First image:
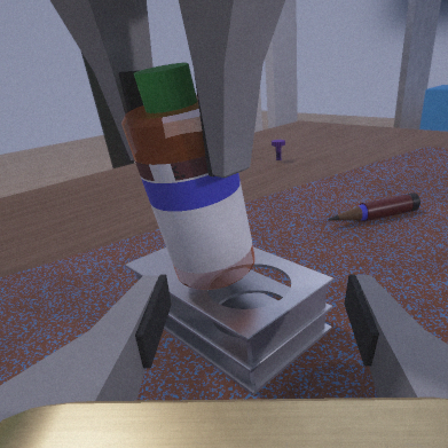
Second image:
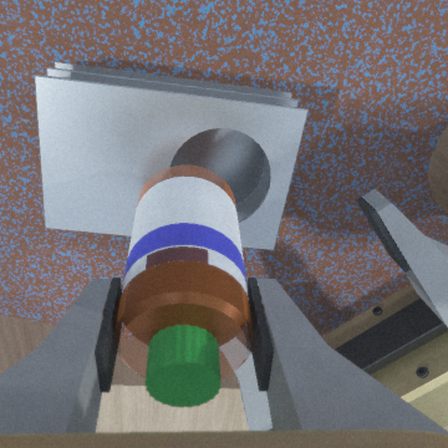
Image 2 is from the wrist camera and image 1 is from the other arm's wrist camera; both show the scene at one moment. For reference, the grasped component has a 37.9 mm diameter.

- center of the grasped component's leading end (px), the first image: (216, 267)
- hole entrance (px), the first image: (249, 284)
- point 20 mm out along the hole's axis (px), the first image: (246, 247)
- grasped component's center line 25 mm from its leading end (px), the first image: (204, 221)
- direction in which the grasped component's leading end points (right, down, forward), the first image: [0.14, 0.79, 0.60]
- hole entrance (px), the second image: (219, 180)
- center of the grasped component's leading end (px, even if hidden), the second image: (186, 207)
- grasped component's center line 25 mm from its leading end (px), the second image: (186, 245)
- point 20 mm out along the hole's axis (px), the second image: (223, 200)
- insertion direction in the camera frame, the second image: [-0.03, -0.56, 0.83]
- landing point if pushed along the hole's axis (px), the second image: (186, 198)
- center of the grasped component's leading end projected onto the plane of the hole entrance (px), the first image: (219, 283)
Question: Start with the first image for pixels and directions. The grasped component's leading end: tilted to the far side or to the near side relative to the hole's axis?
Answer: far side
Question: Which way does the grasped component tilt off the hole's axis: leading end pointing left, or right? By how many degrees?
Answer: 5.9° right
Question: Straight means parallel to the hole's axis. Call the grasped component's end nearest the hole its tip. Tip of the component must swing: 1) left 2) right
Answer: 1
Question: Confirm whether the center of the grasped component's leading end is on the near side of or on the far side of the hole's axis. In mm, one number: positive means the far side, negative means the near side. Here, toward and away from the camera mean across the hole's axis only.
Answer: +4.0
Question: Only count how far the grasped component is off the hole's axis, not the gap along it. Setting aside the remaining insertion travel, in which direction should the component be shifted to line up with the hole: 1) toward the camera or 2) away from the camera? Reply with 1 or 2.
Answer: 1
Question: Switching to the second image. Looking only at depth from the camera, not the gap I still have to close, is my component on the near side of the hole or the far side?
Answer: It's on the far side.
